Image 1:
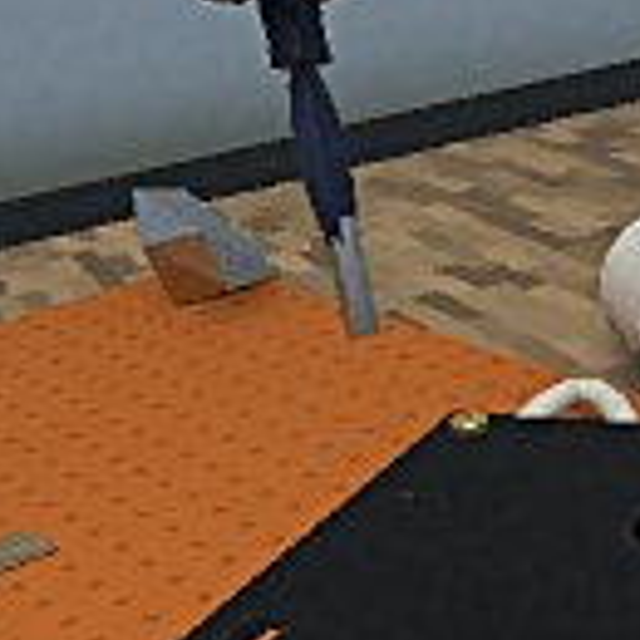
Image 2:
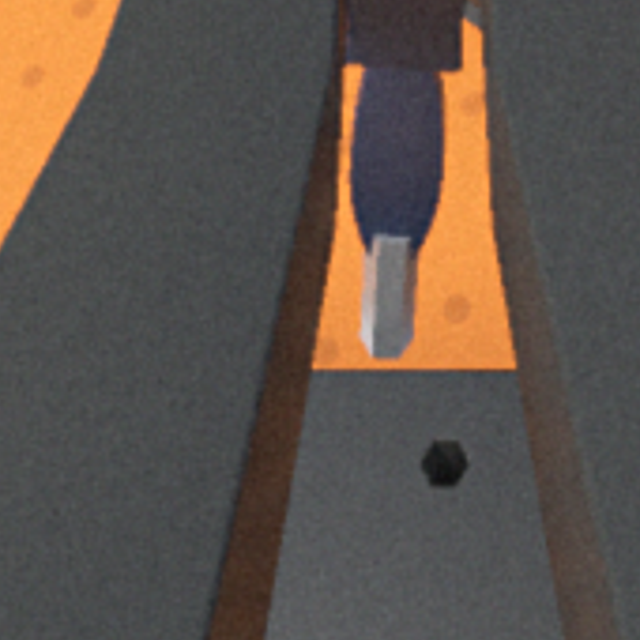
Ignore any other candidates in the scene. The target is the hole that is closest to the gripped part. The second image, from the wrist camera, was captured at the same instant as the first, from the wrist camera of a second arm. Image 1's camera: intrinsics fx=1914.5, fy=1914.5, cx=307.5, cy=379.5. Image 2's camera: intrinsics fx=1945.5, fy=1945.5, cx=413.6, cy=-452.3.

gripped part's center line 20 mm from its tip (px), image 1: (325, 167)
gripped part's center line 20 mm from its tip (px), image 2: (397, 164)
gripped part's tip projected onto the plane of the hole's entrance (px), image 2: (447, 432)
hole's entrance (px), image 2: (444, 463)
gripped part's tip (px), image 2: (386, 339)
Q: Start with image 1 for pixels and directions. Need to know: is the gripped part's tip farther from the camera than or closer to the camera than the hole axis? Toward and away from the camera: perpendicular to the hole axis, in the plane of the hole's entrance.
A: farther
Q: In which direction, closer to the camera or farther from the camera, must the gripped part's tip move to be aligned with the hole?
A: closer
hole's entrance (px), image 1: (405, 499)
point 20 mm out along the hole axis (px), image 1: (382, 339)
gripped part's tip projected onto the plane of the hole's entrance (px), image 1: (387, 498)
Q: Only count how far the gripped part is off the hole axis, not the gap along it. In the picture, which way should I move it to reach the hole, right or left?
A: right
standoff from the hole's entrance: 20.1 mm
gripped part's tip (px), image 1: (364, 337)
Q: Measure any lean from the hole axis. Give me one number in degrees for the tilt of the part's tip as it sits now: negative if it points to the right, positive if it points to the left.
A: -5°
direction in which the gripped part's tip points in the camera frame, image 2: [-0.04, 0.83, 0.56]
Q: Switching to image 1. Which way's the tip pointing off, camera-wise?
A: Toward the camera.
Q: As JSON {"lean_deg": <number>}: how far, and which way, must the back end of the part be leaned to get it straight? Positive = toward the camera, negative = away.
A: {"lean_deg": 20}
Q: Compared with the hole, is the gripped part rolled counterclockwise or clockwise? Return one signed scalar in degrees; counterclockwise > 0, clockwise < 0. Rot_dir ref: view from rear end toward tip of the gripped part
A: 4
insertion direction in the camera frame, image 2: [0.24, 0.67, 0.71]
